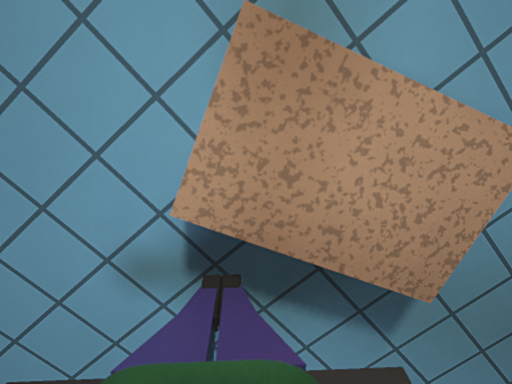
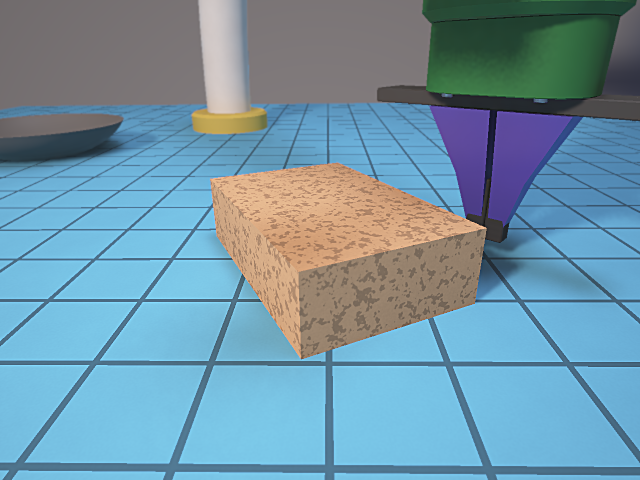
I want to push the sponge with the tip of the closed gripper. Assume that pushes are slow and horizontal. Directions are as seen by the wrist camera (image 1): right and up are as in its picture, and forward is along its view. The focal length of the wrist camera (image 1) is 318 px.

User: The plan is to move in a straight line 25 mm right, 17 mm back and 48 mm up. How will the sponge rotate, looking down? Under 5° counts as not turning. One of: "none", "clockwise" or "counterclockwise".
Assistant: clockwise
